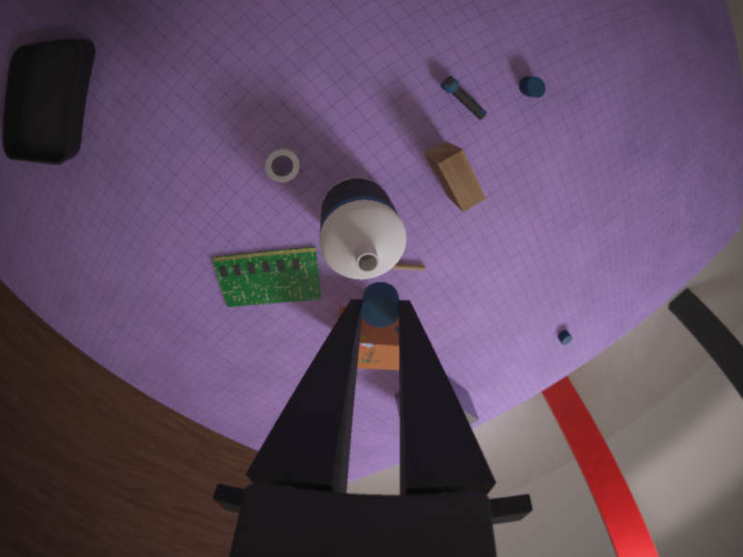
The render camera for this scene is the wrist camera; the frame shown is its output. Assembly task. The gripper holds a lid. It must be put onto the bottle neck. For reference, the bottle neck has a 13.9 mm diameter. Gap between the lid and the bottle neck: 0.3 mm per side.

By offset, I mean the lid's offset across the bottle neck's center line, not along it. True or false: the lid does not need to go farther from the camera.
True
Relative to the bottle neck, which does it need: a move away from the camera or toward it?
toward
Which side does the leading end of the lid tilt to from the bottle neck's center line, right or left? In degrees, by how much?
Right, 9°
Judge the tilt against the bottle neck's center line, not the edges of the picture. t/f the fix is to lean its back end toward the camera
false
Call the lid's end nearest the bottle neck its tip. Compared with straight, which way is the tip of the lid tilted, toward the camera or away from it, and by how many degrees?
Away from the camera, 5°
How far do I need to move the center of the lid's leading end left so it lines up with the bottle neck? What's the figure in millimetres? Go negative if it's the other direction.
2.7
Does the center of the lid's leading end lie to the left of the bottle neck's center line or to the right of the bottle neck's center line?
Right
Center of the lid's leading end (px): [380, 297]
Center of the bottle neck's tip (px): [367, 263]
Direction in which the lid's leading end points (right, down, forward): [0.03, -0.60, 0.80]
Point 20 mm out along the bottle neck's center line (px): [371, 281]
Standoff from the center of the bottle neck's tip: 31.8 mm
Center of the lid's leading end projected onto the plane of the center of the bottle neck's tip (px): [373, 265]
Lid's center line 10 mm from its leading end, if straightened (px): [383, 309]
